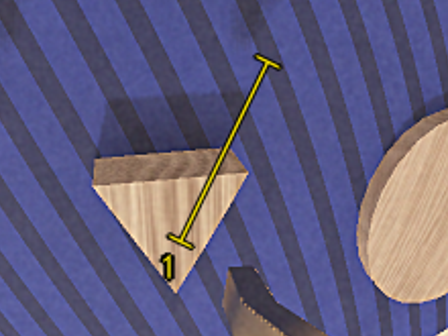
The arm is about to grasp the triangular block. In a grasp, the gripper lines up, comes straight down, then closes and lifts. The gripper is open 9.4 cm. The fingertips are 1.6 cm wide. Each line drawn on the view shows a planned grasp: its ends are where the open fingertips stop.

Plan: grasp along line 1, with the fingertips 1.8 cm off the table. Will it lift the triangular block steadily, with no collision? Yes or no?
No
